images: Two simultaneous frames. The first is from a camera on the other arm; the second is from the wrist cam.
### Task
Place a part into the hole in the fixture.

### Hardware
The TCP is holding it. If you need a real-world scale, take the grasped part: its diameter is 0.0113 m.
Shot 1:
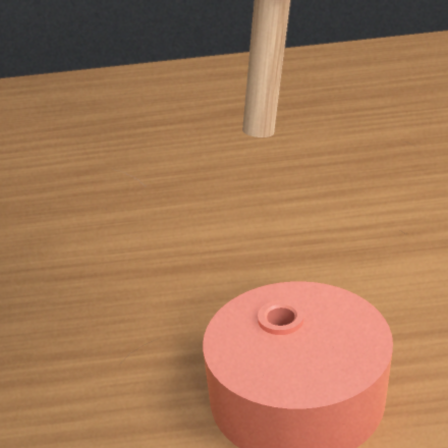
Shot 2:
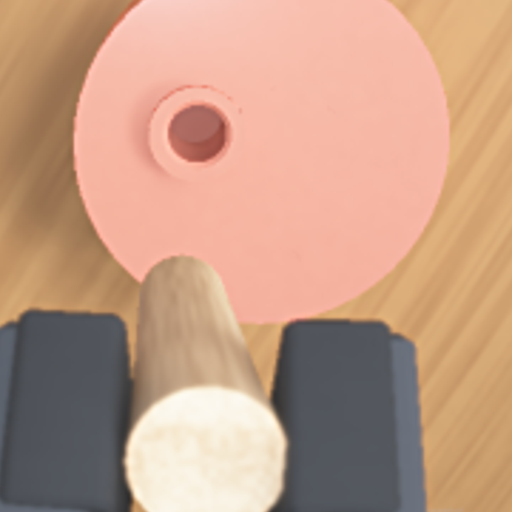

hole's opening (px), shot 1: (280, 314)
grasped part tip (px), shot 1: (258, 131)
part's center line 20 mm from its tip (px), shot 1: (264, 72)
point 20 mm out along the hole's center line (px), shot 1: (279, 278)
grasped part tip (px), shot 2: (181, 296)
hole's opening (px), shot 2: (197, 135)
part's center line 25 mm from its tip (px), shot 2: (187, 334)
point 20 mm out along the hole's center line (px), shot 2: (200, 156)
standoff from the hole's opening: 84.4 mm
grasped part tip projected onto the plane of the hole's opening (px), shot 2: (174, 157)
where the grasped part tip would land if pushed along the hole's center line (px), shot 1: (265, 314)

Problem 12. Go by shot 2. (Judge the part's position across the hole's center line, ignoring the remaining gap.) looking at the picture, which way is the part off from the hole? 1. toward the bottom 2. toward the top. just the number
1

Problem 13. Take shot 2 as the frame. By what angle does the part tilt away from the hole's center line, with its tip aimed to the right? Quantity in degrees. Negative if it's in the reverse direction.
-0.5

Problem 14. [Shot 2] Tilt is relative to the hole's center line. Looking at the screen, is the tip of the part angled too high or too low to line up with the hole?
Too low

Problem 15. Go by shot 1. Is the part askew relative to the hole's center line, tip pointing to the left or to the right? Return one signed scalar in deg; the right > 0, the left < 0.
-8.4

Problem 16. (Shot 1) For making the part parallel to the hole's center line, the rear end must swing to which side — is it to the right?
no
